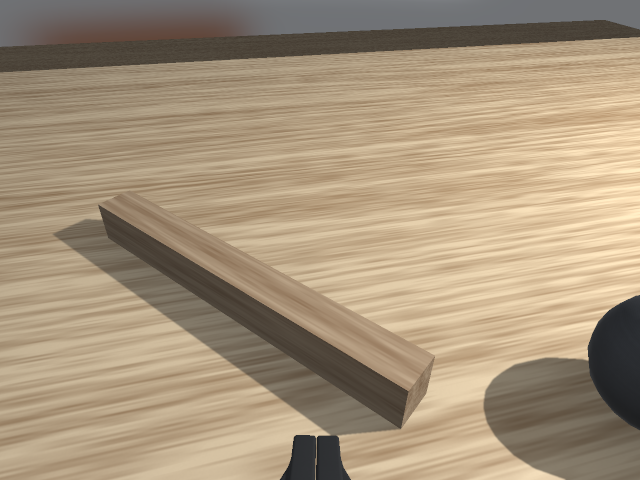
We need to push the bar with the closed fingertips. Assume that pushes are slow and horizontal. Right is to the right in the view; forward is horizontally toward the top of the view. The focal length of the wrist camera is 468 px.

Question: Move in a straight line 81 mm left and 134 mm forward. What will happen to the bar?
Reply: It slides, and turns clockwise by about 10° (seen from above).
